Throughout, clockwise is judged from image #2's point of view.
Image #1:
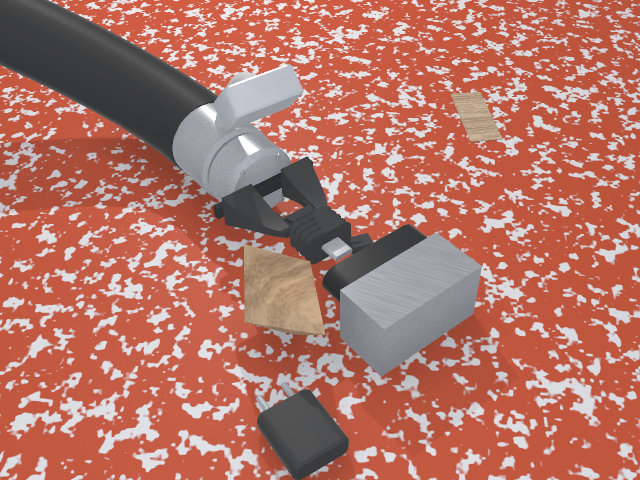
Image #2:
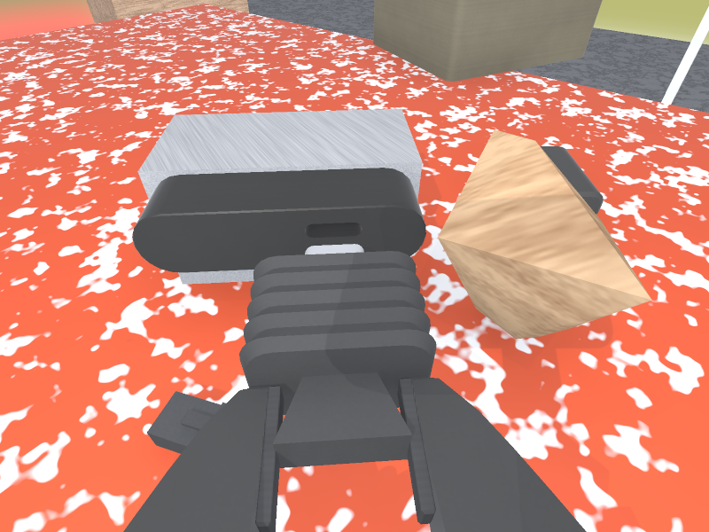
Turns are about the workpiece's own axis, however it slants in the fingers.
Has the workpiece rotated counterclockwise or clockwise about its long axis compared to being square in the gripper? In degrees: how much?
0°
